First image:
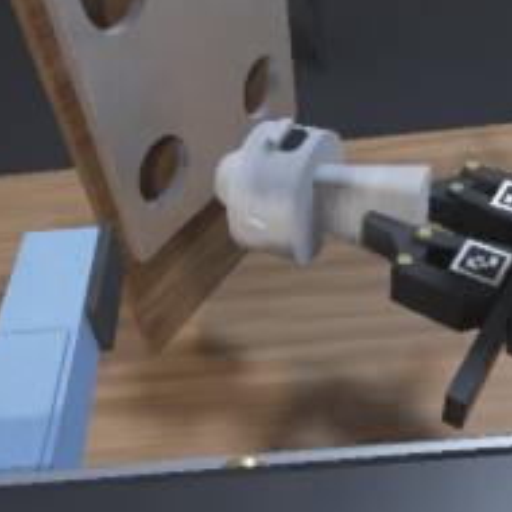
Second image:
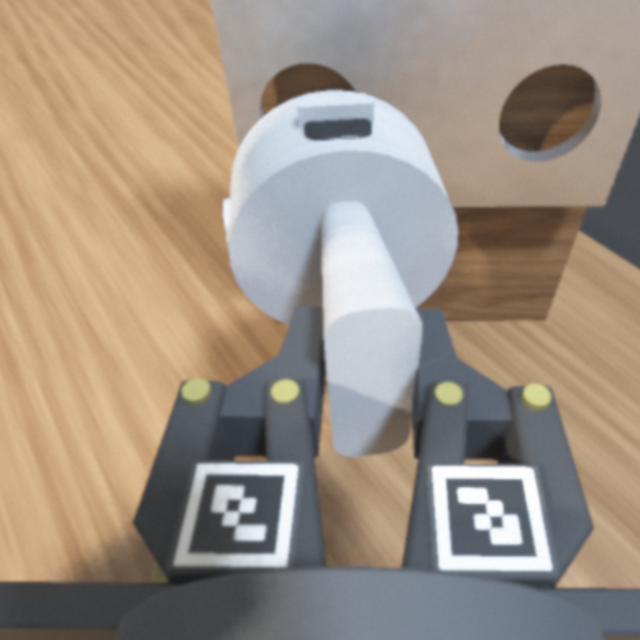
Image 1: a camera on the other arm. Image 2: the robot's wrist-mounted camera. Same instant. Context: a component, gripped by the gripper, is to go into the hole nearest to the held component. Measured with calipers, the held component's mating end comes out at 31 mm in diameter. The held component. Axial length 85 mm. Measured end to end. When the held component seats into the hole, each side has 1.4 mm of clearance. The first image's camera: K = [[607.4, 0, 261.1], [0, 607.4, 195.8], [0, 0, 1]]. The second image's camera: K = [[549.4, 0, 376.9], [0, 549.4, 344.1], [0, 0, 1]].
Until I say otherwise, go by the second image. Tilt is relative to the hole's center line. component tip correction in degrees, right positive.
6.8

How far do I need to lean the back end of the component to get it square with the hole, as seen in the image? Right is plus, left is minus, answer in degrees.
-6.8°
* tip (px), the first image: (226, 177)
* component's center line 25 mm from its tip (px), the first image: (278, 189)
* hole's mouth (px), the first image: (165, 170)

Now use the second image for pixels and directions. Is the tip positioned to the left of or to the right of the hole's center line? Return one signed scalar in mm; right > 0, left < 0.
6.1

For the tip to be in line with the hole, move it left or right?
left
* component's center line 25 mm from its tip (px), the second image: (338, 210)
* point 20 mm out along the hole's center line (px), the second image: (308, 147)
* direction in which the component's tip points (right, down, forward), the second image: [-0.16, -0.74, 0.65]
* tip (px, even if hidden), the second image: (328, 159)
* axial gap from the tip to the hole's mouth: 30.7 mm
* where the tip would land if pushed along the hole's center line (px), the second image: (330, 109)

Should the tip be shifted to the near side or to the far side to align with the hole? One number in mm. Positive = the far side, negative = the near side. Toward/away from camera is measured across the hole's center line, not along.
2.9

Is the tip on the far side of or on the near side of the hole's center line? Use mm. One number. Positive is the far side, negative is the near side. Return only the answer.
-2.9
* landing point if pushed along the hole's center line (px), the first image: (173, 159)
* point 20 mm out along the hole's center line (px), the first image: (199, 182)
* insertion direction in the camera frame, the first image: [-0.83, -0.28, 0.49]
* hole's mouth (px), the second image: (311, 116)

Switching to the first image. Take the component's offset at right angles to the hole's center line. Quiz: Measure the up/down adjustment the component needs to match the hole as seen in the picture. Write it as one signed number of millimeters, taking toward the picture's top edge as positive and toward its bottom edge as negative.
-6.1 mm

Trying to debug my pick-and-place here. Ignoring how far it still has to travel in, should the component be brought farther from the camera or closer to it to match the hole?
Closer

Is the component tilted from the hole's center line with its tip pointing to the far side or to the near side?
near side
